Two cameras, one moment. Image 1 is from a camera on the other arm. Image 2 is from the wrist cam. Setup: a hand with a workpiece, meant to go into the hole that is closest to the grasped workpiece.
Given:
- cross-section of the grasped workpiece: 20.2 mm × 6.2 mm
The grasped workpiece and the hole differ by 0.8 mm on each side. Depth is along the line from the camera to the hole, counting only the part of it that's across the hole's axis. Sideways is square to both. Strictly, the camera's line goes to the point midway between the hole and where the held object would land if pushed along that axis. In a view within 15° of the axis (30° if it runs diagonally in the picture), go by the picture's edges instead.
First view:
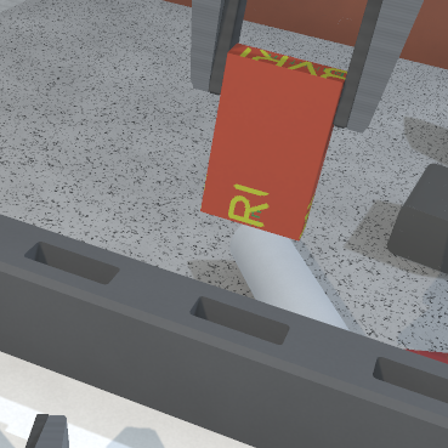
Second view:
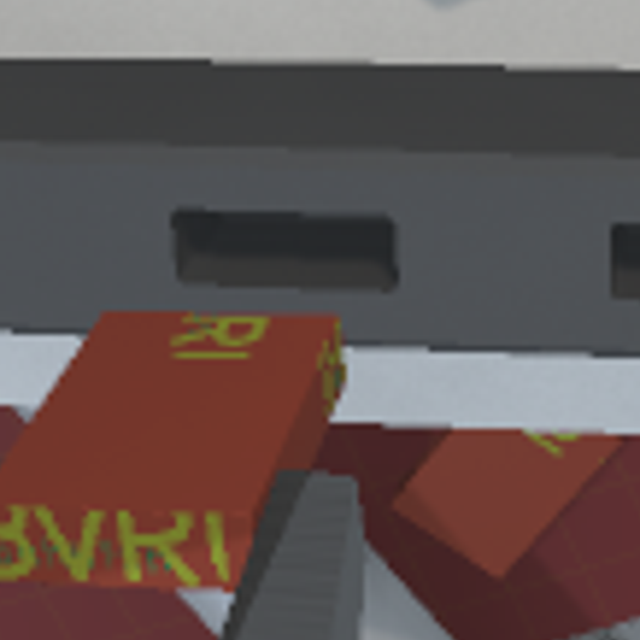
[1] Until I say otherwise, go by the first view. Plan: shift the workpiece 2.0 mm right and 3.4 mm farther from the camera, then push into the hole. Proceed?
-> Yes. It's already straight, so go ahead.
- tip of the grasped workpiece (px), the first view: (253, 218)
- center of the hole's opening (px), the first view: (239, 319)
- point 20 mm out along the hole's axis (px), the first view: (257, 244)
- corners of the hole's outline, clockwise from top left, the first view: (200, 295), (290, 326), (281, 346), (188, 313)
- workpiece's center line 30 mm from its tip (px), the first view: (287, 67)
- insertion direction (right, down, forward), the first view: [-0.14, 0.77, 0.63]
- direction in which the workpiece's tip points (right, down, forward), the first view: [-0.14, 0.77, 0.63]
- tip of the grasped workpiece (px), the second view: (223, 347)
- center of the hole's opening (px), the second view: (283, 250)
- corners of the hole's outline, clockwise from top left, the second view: (169, 208), (395, 215), (399, 292), (176, 284)
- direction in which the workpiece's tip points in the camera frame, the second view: [0.03, -0.40, 0.92]
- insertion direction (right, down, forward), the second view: [0.03, -0.40, 0.92]
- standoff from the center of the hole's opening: 27.6 mm
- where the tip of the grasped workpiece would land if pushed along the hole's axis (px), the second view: (295, 215)
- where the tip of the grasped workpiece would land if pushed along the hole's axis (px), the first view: (228, 326)
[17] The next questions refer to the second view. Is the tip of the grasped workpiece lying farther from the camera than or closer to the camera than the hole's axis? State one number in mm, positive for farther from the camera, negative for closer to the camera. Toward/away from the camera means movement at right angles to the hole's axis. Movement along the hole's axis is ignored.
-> -3.9
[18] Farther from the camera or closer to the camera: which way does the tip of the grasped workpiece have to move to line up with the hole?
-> farther
